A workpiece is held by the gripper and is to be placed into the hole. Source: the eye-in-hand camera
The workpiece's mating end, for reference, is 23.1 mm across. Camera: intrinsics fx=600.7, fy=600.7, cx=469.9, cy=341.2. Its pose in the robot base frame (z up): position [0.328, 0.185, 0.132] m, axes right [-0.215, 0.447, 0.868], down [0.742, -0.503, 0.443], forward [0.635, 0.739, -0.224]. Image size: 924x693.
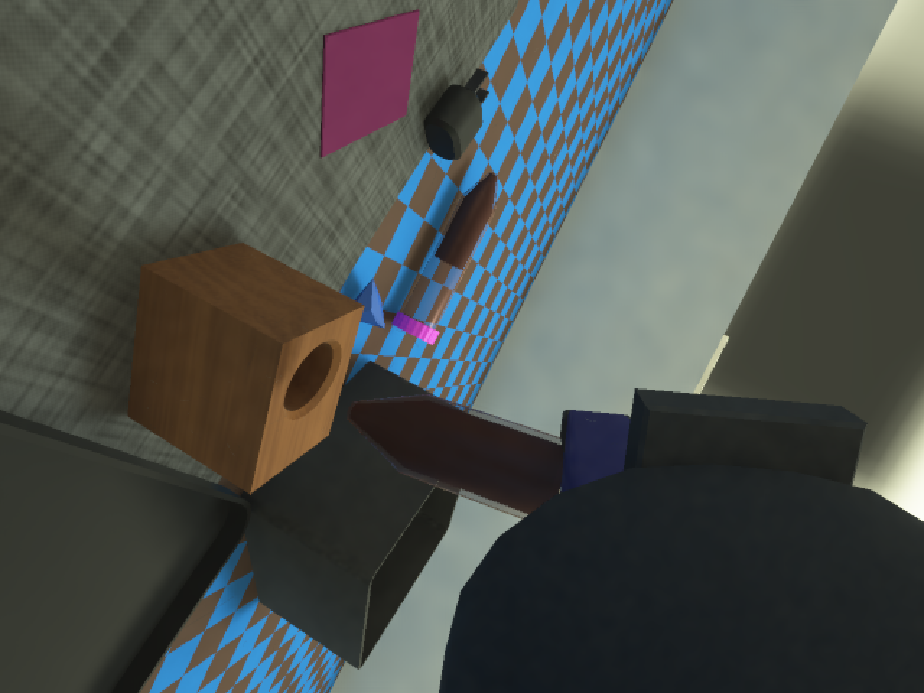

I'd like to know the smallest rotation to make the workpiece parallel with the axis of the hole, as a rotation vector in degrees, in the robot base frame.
[3, 11, 0]
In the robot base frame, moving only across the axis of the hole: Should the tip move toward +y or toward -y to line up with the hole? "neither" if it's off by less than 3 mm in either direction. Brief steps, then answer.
Move toward the bottom of the picture ≈ -2.4 mm, along [0.62, -0.78, 0.00]
Move further from the camera ≈ 12.1 mm, along [0.78, 0.62, 0.00]
y: -2.4 × -0.78 + 12.1 × 0.62 = 9.4 mm
=> +y
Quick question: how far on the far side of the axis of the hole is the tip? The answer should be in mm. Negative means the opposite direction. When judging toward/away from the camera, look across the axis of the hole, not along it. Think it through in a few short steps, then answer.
Tip at (352, 411), hole at (314, 379)
Gap along the axis ≈ 20.6 mm
Pushed straight in, it lands at (295, 378)
Its miss has a component of 16.8 px nearer to the camera
Scale that way ≈ 1.39 px/mm
Offset = 16.8 / 1.39 = 12.1 mm
=> -12.1
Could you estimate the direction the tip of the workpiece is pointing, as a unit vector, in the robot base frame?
[0.19, -0.05, -0.98]
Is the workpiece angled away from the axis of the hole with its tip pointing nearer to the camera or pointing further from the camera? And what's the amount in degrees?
Further, 7 degrees
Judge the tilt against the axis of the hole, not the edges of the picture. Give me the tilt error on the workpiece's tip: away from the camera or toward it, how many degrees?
Away from the camera, 7°
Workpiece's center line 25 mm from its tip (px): (429, 438)
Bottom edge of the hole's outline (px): (293, 413)
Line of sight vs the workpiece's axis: 64 degrees
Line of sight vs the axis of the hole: 66 degrees
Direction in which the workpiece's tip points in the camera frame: [-0.91, -0.27, 0.30]
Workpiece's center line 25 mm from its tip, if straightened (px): (426, 452)
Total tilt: 11 degrees
